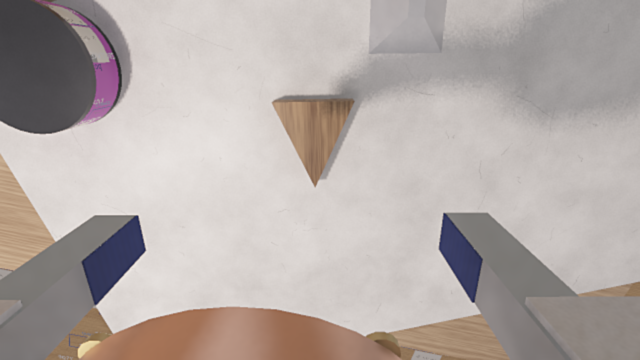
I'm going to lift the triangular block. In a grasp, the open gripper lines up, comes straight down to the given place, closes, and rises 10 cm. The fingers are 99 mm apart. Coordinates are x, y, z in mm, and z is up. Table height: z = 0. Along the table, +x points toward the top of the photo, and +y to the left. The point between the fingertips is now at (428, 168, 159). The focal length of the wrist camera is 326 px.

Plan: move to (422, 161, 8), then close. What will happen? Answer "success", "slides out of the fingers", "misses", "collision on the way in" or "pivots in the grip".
success

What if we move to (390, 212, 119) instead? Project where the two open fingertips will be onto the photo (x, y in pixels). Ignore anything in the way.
(110, 260) and (312, 259)

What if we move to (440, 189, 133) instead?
(117, 174) and (367, 172)

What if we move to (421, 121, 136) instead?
(291, 221) and (534, 220)

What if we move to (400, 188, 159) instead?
(103, 302) and (375, 300)
